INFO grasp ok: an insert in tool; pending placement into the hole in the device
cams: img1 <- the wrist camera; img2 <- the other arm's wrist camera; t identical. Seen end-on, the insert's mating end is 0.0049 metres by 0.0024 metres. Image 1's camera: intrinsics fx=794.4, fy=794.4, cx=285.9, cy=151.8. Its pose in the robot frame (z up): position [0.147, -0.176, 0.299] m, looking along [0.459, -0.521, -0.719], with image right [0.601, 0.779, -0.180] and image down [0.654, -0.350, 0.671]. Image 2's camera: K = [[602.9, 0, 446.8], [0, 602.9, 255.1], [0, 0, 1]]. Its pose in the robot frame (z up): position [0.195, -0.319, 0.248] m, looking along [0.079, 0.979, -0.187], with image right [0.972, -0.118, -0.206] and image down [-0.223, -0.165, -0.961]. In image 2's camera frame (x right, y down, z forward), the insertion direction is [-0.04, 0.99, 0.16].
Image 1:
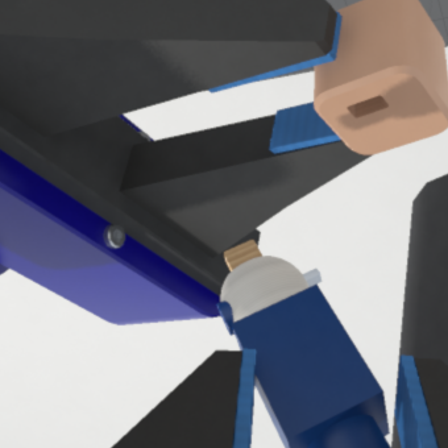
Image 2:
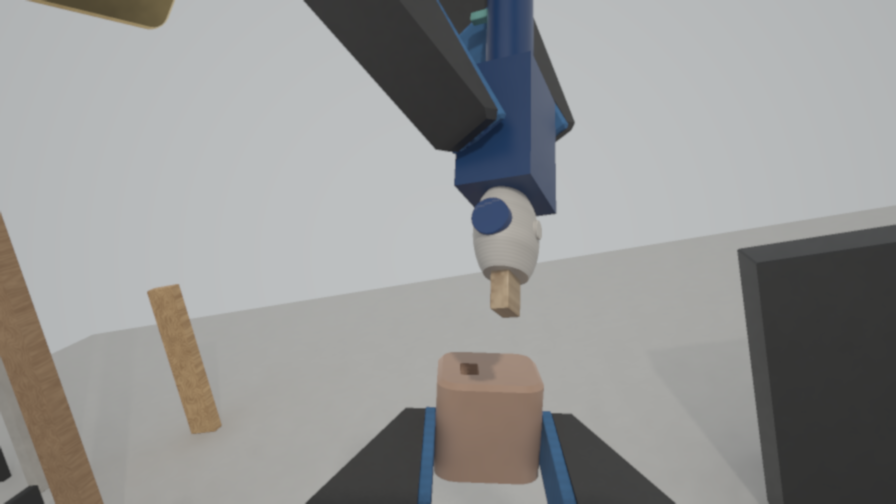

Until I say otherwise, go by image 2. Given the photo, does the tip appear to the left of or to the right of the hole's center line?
Right
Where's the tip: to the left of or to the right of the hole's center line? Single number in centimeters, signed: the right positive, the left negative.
0.47
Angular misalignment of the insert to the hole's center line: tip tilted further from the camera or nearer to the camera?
Nearer
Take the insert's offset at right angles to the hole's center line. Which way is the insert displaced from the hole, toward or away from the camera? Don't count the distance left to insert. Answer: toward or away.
toward
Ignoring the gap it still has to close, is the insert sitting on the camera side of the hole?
Yes
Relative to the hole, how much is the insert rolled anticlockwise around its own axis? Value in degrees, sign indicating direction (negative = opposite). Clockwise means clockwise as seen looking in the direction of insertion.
-25
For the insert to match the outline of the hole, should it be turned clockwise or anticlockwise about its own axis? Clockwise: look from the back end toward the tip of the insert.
Anticlockwise
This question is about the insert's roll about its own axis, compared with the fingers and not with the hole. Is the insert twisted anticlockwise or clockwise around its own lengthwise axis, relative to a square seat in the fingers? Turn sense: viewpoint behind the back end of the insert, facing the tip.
Anticlockwise
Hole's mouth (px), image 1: [367, 106]
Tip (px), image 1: [239, 250]
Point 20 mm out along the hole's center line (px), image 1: [372, 226]
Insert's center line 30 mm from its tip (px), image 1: [328, 414]
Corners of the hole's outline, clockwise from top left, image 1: [345, 107], [380, 94], [390, 106], [355, 118]
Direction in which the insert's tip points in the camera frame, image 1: [-0.40, -0.57, 0.72]
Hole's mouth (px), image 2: [469, 368]
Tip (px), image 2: [505, 312]
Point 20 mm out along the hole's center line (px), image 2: [474, 249]
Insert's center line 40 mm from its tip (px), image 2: [509, 47]
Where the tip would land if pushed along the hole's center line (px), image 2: [499, 433]
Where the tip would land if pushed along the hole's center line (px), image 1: [246, 163]
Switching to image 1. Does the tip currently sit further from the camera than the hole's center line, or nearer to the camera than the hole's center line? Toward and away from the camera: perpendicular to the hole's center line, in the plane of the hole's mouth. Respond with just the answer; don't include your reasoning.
Further
